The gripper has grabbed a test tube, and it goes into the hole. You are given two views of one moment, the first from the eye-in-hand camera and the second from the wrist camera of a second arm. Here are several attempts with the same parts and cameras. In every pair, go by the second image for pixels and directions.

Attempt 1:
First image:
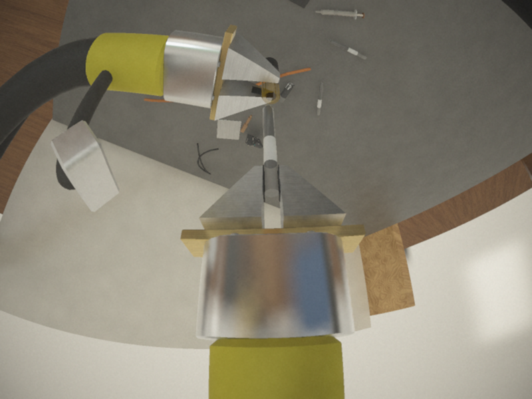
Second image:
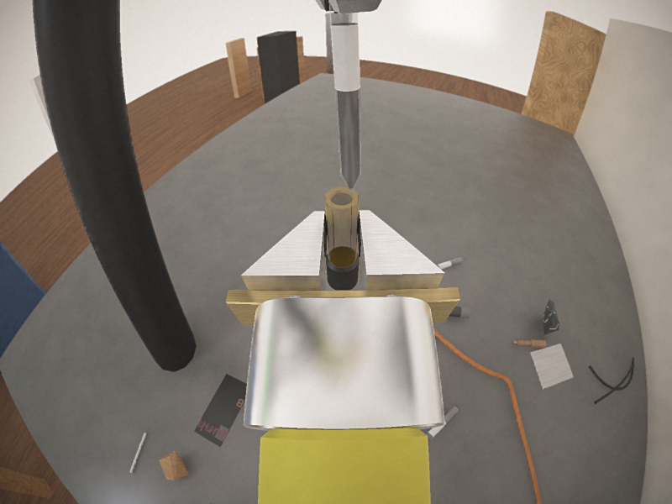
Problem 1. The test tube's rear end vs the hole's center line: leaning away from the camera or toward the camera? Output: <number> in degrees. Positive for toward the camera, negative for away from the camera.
0
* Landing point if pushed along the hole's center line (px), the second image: (351, 199)

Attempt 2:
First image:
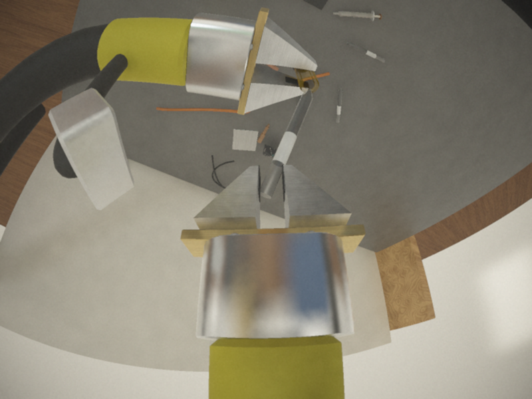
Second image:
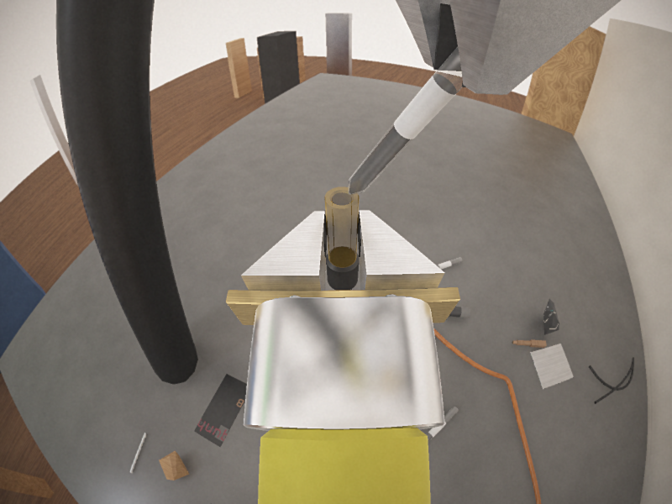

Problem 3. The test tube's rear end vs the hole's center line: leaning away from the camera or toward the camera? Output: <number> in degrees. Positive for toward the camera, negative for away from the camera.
+19
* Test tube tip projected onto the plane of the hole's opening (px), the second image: (350, 194)

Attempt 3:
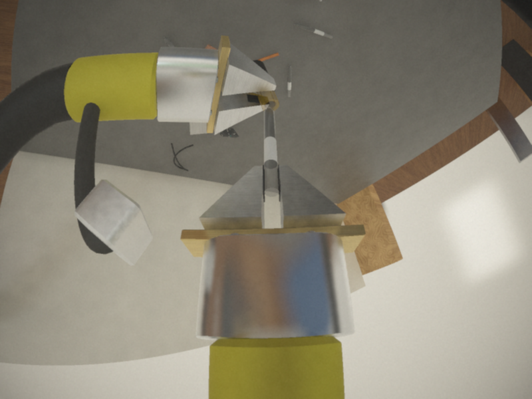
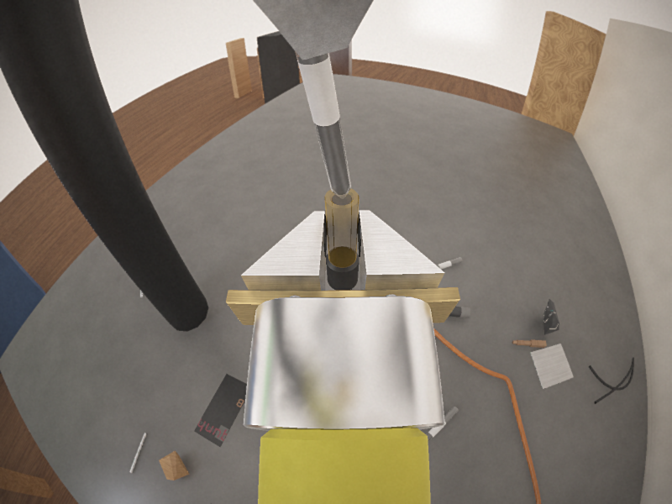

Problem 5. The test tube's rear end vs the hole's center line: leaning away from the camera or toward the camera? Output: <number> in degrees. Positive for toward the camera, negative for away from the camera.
+15
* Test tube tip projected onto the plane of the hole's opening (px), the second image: (342, 200)

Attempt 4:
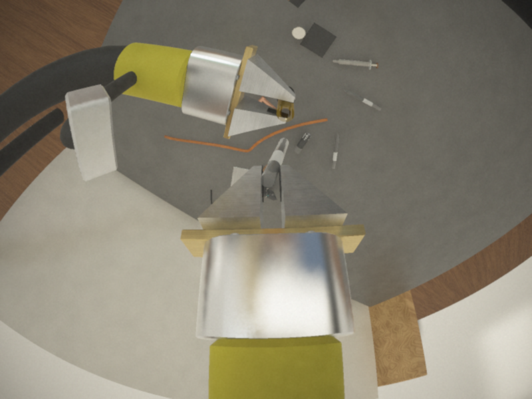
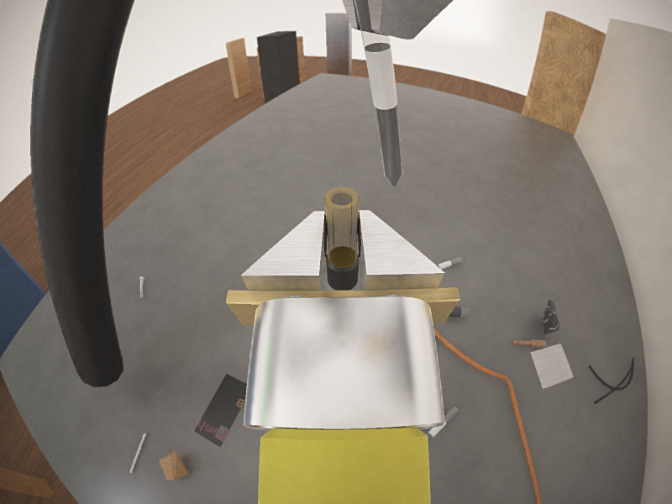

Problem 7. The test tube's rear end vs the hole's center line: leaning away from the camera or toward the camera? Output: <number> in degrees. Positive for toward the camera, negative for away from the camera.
+10
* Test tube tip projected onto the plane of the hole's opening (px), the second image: (394, 186)

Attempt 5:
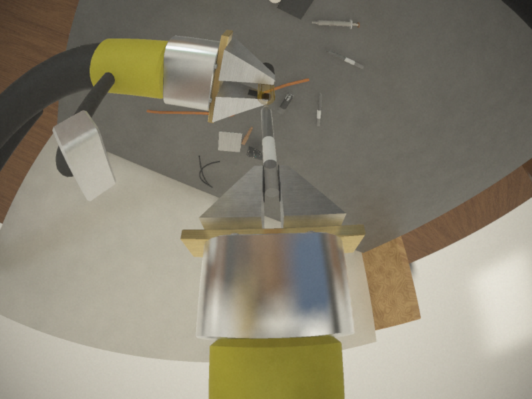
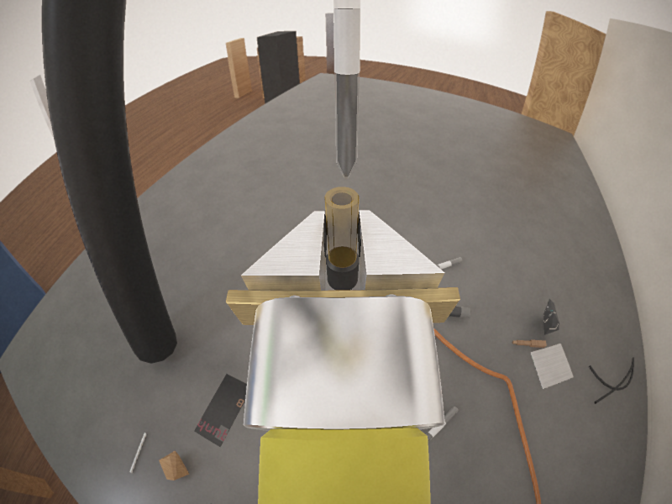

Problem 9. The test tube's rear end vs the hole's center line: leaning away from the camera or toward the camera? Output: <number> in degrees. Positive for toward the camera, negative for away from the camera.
-2
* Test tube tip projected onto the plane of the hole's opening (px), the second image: (346, 197)
